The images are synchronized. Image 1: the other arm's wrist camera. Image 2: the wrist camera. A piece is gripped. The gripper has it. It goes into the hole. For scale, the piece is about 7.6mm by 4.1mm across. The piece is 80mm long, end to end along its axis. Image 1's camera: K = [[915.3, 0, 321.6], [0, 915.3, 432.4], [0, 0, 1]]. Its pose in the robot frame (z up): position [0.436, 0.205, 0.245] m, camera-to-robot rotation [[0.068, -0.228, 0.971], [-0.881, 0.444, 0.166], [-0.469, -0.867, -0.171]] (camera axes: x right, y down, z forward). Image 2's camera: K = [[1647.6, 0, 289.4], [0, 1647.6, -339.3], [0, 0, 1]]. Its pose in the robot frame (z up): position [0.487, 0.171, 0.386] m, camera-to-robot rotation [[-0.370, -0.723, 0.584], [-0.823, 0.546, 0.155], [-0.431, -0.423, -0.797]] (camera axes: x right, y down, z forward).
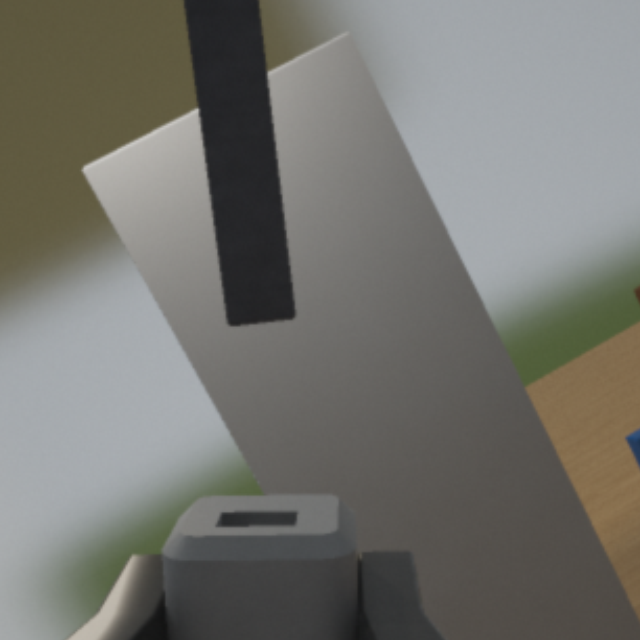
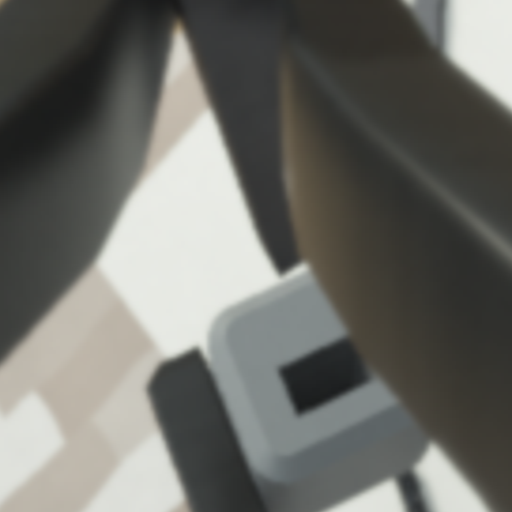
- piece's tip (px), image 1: (262, 321)
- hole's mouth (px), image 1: (257, 518)
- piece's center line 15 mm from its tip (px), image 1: (244, 182)
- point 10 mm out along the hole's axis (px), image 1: (253, 429)
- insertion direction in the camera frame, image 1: [0.02, 0.97, 0.23]
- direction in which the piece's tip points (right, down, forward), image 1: [0.11, 0.97, 0.21]
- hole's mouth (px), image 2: (326, 374)
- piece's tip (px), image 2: (304, 239)
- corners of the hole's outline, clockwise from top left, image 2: (276, 368), (354, 331), (376, 379), (297, 418)
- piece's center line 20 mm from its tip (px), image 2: (281, 162)
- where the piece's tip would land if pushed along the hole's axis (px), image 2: (305, 310)
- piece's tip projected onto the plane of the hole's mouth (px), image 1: (269, 501)
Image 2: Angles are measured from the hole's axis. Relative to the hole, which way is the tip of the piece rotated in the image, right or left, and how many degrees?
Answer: Right, 5 degrees
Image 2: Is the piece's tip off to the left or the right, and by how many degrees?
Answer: The right, 5°
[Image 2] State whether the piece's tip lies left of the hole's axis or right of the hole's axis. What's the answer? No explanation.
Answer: left
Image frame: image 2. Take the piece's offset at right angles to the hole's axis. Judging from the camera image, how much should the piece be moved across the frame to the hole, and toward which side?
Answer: 2.0 mm toward the right
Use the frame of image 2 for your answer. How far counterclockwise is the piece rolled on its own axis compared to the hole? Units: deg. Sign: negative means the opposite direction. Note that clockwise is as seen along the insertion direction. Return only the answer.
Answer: 5
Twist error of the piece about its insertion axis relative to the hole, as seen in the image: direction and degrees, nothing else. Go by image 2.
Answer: counterclockwise 5°
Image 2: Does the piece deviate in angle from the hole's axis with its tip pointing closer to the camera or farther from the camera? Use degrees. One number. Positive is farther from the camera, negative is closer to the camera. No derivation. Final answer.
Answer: 2
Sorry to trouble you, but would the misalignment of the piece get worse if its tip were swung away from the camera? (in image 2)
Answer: Yes
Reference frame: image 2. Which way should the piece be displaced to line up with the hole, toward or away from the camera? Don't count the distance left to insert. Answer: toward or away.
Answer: toward
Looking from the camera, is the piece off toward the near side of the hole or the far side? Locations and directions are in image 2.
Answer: Far side
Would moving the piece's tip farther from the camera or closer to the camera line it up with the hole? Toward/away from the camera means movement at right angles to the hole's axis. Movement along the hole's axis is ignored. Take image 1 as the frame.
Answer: closer
